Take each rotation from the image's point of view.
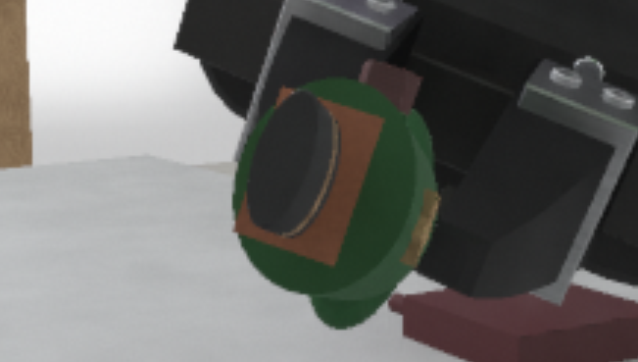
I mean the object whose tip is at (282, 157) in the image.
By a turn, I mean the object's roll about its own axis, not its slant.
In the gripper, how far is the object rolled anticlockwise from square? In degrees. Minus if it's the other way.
5
